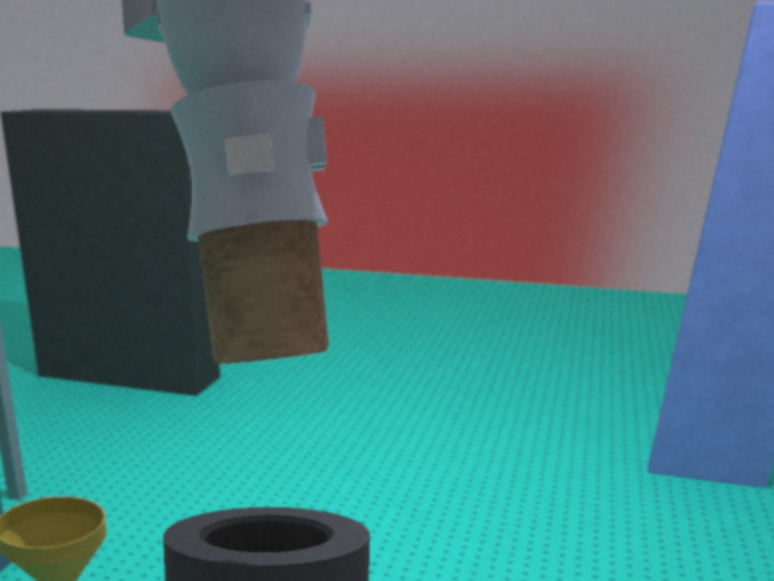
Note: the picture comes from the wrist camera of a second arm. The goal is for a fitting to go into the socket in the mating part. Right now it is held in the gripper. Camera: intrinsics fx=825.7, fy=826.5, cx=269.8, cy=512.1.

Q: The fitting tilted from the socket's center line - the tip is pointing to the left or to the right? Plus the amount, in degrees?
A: Right, 6.1°
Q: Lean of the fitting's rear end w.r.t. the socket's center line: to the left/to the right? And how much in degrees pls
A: Left, 6.1°
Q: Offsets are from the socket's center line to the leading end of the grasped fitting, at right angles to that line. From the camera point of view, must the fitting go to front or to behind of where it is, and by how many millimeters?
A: To behind, 1.6 mm
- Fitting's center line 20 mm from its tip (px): [251, 173]
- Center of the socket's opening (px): [266, 532]
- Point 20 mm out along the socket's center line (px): [265, 368]
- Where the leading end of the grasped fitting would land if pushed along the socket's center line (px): [273, 535]
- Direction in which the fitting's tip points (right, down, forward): [0.11, 0.97, 0.22]
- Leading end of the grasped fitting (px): [271, 357]
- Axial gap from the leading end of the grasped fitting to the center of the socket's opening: 21.4 mm
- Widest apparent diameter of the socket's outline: 123 px
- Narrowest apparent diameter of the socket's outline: 34 px
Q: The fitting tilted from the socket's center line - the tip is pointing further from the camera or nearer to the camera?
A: Nearer
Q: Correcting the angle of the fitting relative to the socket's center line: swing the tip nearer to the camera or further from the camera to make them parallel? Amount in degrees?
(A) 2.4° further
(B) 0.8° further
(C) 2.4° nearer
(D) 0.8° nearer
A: A
